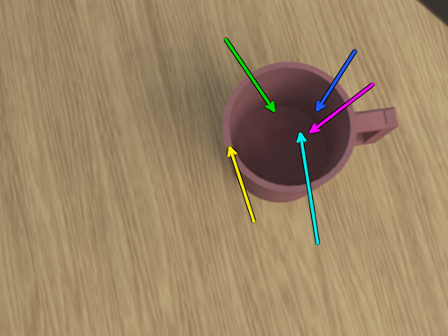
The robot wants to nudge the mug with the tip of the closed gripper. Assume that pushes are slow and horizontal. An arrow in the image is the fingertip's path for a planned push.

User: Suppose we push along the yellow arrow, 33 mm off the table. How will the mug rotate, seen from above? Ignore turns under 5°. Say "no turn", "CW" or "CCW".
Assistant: CW

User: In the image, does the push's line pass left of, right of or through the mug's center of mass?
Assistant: Left of it

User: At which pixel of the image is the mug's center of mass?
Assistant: (292, 141)

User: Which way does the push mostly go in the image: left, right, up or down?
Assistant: up
